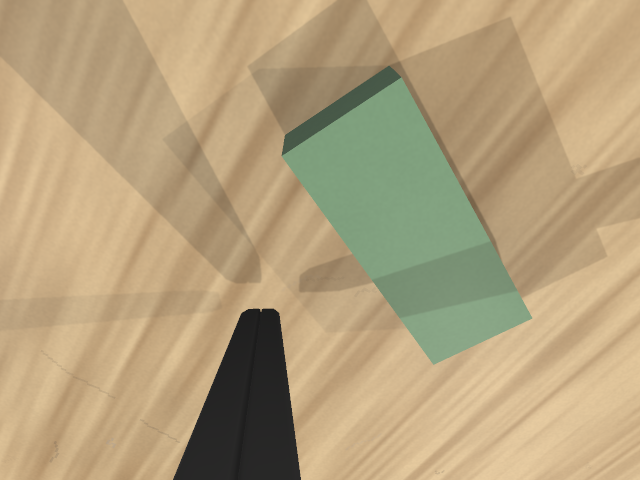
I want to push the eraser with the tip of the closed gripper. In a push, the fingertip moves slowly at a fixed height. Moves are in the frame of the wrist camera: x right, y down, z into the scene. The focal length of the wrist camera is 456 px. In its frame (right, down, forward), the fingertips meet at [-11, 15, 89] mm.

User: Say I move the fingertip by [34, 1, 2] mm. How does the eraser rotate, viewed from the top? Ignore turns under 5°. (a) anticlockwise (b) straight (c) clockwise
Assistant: a
